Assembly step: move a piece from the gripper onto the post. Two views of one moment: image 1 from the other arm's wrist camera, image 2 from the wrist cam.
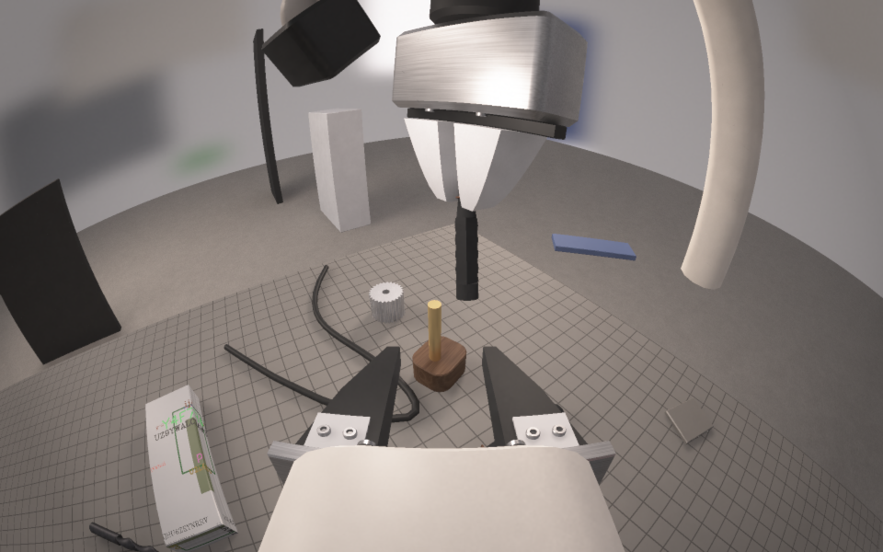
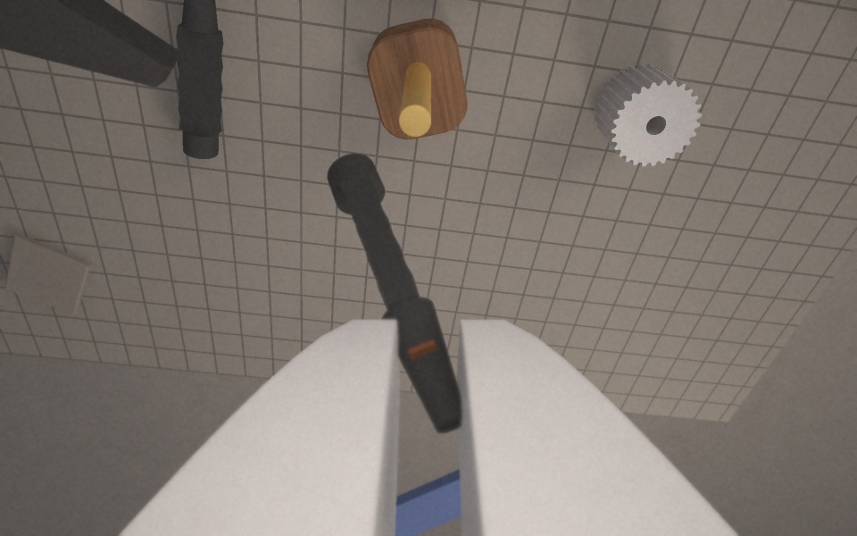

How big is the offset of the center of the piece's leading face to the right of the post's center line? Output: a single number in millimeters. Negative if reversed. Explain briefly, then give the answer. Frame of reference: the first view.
Leading end at [467, 298], post at [434, 304]
Gap along the axis ≈ 7.4 mm
Pushed straight on, it lands at [466, 309]
Its miss has a component of 32.5 px to the right
Scale that way ≈ 1.8 px/mm
Offset = 32.5 / 1.8 = 18.1 mm
So: 18.1
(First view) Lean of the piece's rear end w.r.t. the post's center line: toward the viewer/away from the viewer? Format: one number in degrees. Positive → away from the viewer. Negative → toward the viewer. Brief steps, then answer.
If it were straight, the piece would be seen about 53° from end-on
It's seen about 79° from end-on
Its rear end leans 79 - 53 = 26° away from the viewer, so its leading end points toward the viewer
So: 26
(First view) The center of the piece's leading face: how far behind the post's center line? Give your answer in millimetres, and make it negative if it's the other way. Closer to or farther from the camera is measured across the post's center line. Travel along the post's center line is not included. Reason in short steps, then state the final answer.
The first view: leading end at [467, 298], post at [434, 304]
The second view: leading end at [351, 172], post at [415, 121]
Let g be the gap along the axis, d the offset away from the first view's camera, and s the offset to the right in the first view
s ≈ 18.1 mm
In the first view it looks 2.7 mm out along the axis: 0.79 g + 0.62 d - 0.04 s = 2.7
In the second view it looks -14.6 mm across the axis (right is positive): 0.77 d - 0.64 s = -14.6
Solving: g = 7.4 mm, d = -3.9 mm
So: -3.9
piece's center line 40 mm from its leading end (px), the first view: [466, 223]
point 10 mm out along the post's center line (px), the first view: [434, 289]
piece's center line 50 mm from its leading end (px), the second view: [419, 344]
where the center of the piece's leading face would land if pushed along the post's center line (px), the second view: [354, 160]
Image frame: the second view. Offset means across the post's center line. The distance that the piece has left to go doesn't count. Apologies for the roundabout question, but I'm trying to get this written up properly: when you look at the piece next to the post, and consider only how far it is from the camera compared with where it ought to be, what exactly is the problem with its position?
It's too far from the camera
